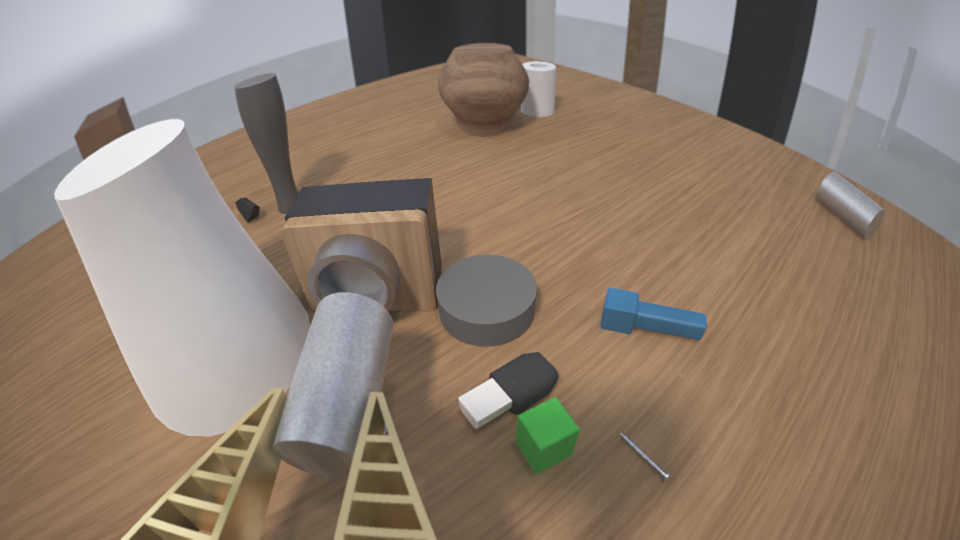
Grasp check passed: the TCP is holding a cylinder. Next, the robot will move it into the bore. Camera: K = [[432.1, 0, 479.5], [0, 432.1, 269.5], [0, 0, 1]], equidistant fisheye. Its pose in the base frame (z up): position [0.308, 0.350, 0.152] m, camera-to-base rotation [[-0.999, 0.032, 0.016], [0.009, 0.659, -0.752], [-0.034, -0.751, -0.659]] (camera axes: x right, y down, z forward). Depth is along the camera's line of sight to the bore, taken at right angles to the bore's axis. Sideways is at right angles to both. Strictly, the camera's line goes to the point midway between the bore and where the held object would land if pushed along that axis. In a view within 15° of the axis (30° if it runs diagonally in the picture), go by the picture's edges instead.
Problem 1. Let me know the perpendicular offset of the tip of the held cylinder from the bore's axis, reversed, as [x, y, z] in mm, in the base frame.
[10.8, 0.0, -12.2]

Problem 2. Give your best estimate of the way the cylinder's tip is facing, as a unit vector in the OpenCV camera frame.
[0.02, -0.68, 0.73]

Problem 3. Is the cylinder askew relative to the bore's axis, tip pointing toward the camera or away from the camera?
Toward

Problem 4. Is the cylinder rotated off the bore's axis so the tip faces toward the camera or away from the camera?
Toward

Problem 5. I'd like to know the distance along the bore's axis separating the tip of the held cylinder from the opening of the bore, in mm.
28.5 mm

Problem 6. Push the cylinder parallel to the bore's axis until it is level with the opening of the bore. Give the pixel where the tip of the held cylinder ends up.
(368, 268)

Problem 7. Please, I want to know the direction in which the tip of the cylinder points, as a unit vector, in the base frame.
[-0.02, -1.00, 0.03]

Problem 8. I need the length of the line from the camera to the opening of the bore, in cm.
18.8 cm

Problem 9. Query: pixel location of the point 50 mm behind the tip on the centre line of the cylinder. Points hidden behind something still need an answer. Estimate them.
(323, 447)

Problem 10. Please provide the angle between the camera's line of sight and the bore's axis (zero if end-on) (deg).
46°

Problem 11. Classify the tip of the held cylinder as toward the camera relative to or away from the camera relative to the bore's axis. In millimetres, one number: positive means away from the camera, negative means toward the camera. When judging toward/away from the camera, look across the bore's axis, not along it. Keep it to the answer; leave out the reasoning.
-15.6

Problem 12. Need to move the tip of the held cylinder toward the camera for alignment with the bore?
No

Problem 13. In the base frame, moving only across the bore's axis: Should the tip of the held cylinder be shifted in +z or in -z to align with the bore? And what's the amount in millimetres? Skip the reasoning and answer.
-z, 12.2 mm

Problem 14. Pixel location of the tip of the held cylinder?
(354, 320)

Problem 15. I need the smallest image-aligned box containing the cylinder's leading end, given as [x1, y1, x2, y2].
[316, 292, 393, 344]

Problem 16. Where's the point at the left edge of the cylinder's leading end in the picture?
(316, 308)
